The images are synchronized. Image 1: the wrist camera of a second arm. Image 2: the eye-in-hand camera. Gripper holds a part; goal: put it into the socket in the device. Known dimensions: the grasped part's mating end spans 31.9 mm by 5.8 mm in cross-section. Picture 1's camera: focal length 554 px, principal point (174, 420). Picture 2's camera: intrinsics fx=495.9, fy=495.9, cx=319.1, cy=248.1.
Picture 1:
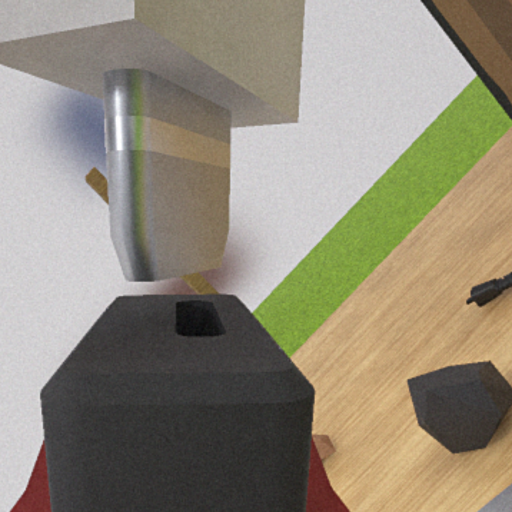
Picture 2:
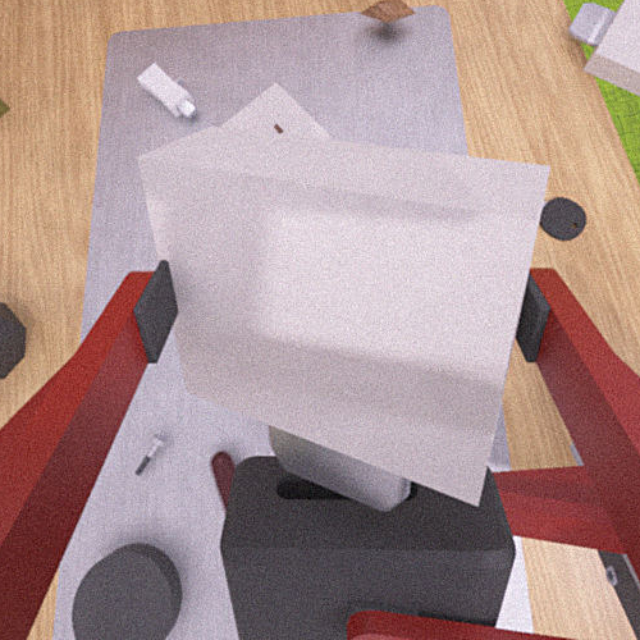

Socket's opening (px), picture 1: (196, 315)
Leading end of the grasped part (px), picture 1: (178, 272)
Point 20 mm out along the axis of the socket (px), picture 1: (197, 165)
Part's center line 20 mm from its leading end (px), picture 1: (176, 118)
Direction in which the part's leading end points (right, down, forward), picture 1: [0.01, 0.94, 0.34]
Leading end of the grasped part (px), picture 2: (336, 481)
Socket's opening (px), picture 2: (346, 487)
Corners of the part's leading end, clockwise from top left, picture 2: (290, 451), (396, 495), (389, 514), (279, 467)
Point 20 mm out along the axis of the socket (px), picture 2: (346, 425)
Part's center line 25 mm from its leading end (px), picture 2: (335, 396)
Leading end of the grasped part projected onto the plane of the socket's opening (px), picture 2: (336, 498)
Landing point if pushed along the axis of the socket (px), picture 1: (178, 313)
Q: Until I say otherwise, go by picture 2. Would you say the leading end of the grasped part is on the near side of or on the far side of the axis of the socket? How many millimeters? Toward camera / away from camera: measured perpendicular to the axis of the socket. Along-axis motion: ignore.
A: 2.7 mm to the near side
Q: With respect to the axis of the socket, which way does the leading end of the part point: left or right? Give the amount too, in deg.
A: 0 degrees
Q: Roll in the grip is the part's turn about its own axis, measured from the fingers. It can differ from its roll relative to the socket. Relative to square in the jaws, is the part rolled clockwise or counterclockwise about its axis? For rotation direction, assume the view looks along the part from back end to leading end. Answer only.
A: Clockwise
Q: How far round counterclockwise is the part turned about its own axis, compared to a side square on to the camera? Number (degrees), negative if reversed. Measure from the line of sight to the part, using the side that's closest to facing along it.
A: -25
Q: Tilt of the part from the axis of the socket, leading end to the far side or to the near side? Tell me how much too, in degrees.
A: 0 degrees
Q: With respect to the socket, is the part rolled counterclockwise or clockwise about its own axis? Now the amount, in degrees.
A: 25 degrees clockwise
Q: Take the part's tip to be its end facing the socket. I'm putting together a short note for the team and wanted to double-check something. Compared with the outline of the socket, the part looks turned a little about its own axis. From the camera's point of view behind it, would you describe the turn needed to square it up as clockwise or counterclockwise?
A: Counterclockwise
